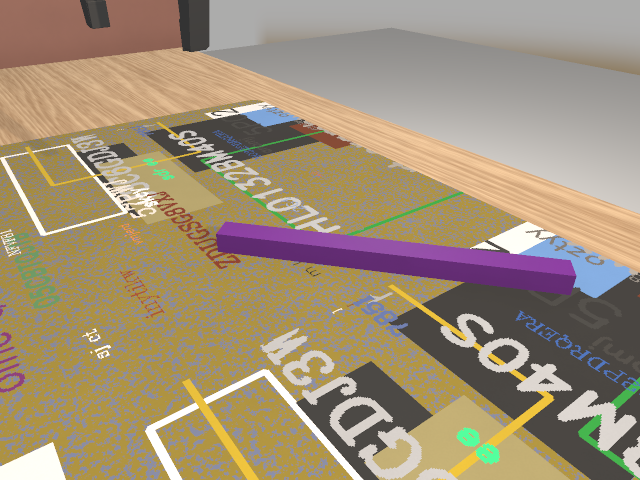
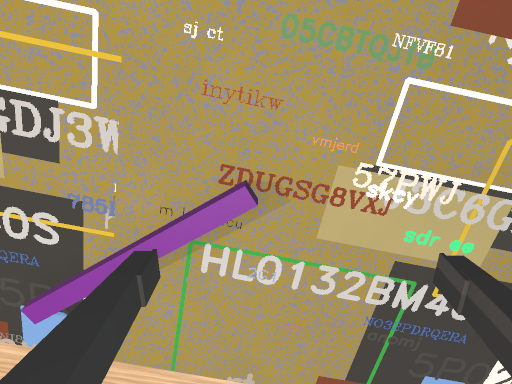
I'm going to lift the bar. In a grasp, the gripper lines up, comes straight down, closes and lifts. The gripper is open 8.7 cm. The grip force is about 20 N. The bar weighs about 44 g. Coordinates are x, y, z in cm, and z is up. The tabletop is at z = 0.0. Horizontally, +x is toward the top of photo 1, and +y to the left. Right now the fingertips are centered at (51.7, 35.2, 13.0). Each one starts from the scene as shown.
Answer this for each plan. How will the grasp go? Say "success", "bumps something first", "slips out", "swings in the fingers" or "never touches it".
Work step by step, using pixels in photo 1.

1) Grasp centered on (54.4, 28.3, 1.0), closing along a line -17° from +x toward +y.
Open fingertips: (258, 247) and (302, 190)
Their height above the table: 1.0 cm
Way in: clear.
The fingers overlap it by 0.3 cm from their tips.
Width at the pads: 1.7 cm
Once gripped, the pads press on it head-on.
Weight: about 44 g
Center of mass: (386, 255), 7.7 cm horizontally from the middle of where it's gripped
The pads can hold that.
Answer: success

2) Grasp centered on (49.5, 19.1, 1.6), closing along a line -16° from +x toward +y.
Open fingertips: (422, 288) and (436, 214)
Their height above the table: 1.6 cm
Way in: clear.
Between the pads: nothing. They close 0.3 cm short of it.
Answer: never touches it

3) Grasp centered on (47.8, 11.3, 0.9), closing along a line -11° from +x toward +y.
Open fingertips: (586, 321) and (554, 236)
Their height above the table: 0.9 cm
Way in: clear.
The fingers overlap it by 0.4 cm from their tips.
Width at the pads: 1.6 cm
Once gripped, the pads press on it head-on.
Weight: about 44 g
Center of mass: (386, 255), 10.5 cm horizontally from the middle of where it's gripped
The pads can hold that.
Answer: success

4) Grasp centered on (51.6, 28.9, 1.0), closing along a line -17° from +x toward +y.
Open fingertips: (243, 273) and (292, 207)
Their height above the table: 1.0 cm
Way in: clear.
The fingers overlap it by 0.4 cm from their tips.
Width at the pads: 1.7 cm
Once gripped, the pads press on it head-on.
Weight: about 44 g
Center of mass: (386, 255), 7.5 cm horizontally from the middle of where it's gripped
The pads can hold that.
Answer: success

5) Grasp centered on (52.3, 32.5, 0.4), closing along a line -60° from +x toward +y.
Open fingertips: (151, 256) and (277, 223)
Their height above the table: 0.4 cm
Way in: clear.
The fingers overlap it by 0.9 cm from their tips.
They meet a corner or a slope.
That's too steep for friction to hold.
Answer: slips out

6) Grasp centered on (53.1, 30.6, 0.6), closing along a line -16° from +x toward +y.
Open fingertips: (219, 264) and (270, 202)
Their height above the table: 0.6 cm
Way in: clear.
The fingers overlap it by 0.7 cm from their tips.
Width at the pads: 1.6 cm
Once gripped, the pads press on it head-on.
Weight: about 44 g
Center of mass: (386, 255), 9.5 cm horizontally from the middle of where it's gripped
The pads can hold that.
Answer: success

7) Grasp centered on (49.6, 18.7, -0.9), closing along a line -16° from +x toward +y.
Open fingertips: (423, 323) and (437, 245)
Their height above the table: -0.9 cm
Way in: a finger hits the table at (434, 313).
Answer: bumps something first

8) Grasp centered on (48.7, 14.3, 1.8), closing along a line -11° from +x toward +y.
Open fingertips: (523, 296) and (505, 218)
Their height above the table: 1.8 cm
Way in: clear.
Between the pads: nothing. They close 0.4 cm short of it.
Answer: never touches it
